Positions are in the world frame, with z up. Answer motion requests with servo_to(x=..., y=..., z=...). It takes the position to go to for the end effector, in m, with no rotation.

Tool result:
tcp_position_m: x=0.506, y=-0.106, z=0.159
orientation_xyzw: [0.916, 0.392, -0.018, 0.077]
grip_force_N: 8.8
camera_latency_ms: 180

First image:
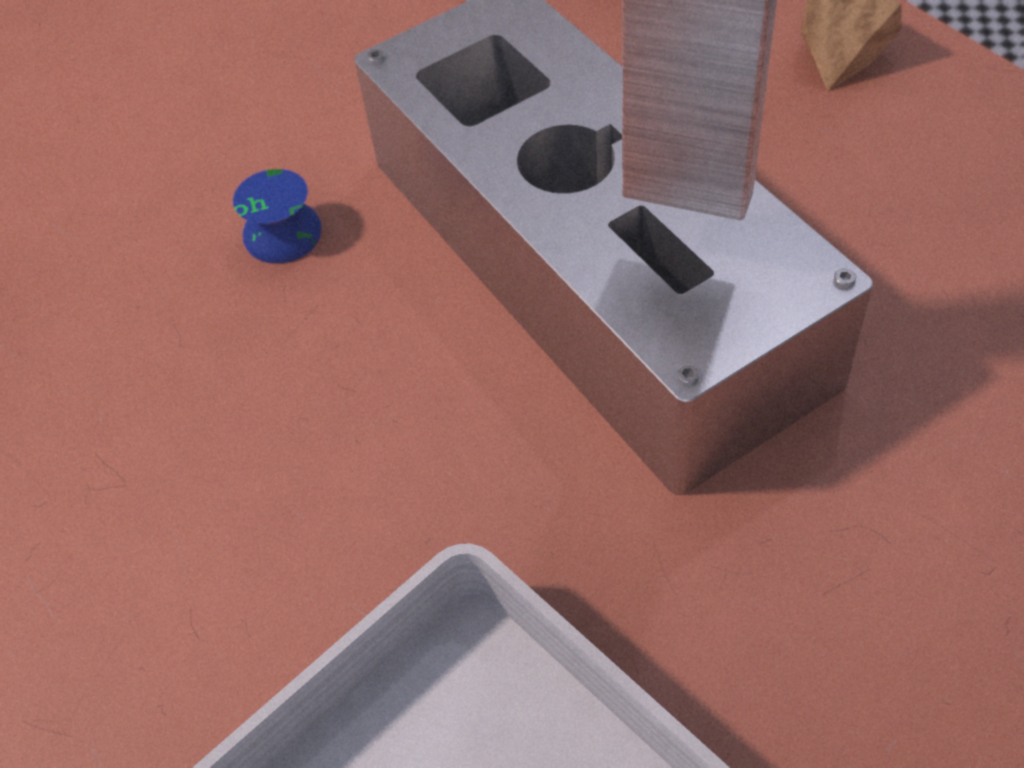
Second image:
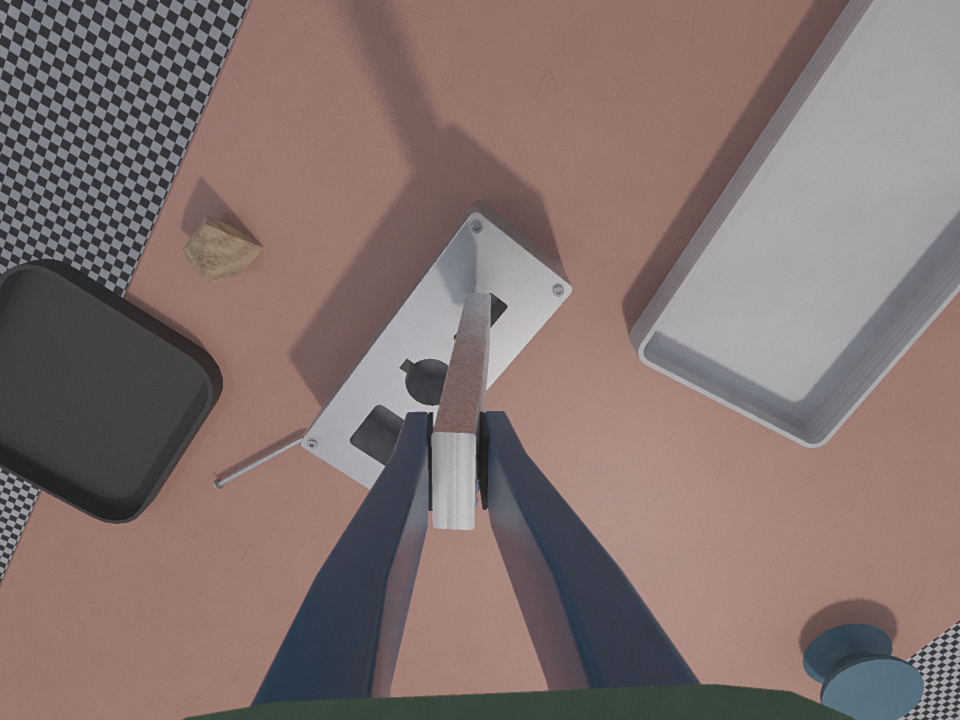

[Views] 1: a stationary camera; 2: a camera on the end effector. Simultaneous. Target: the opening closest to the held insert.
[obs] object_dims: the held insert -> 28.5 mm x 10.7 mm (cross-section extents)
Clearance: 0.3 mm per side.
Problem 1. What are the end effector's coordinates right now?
x=0.506, y=-0.106, z=0.159
